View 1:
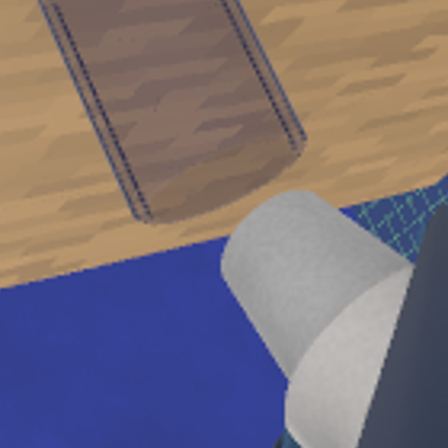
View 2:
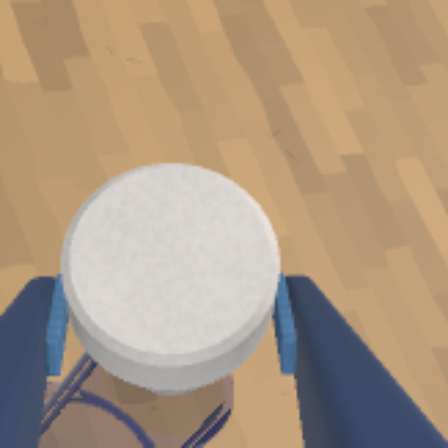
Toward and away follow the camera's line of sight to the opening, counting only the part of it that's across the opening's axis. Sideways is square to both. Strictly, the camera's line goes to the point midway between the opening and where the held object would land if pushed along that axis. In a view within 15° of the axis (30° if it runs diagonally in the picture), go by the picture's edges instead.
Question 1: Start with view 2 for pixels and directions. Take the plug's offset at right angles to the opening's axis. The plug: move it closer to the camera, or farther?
Farther

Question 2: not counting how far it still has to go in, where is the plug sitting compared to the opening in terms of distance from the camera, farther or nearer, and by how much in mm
nearer, 2.2 mm

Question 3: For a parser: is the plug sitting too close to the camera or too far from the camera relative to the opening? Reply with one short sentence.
It is too close to the camera.

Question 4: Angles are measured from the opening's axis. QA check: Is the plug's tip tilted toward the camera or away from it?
The tip is tilted 23° away from the camera.

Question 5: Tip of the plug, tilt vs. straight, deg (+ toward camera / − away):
-23°

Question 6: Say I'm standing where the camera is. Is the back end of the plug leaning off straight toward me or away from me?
Toward

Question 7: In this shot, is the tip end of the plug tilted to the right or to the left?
It's tilted to the right.

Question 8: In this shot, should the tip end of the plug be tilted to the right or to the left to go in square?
It should be tilted to the left.

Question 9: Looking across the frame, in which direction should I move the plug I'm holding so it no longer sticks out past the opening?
To the right.

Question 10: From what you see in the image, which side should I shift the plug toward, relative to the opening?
The right

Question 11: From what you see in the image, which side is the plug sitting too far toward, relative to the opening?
The left
